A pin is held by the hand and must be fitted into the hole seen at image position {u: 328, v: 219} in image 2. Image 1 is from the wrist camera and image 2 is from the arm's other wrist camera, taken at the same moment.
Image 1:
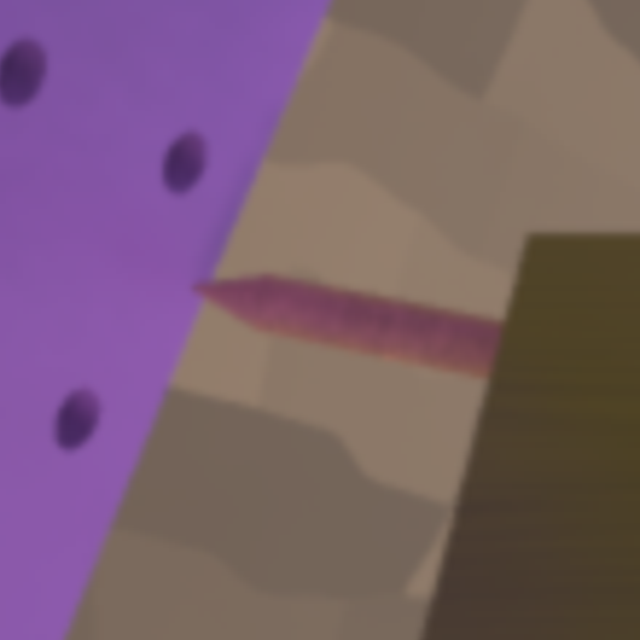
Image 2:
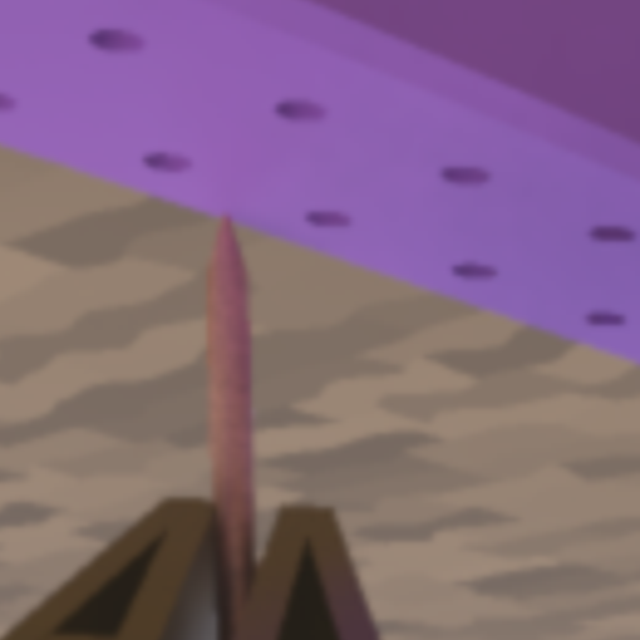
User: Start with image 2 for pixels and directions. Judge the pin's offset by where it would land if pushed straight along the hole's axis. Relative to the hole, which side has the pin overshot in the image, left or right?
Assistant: Left
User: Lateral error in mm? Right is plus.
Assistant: -7 mm
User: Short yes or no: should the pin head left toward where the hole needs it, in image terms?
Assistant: No
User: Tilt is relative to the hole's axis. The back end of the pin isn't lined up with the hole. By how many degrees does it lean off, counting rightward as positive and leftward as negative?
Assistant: +6.8°
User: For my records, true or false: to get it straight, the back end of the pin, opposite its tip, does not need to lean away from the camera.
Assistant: True
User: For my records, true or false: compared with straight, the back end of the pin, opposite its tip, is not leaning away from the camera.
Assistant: False
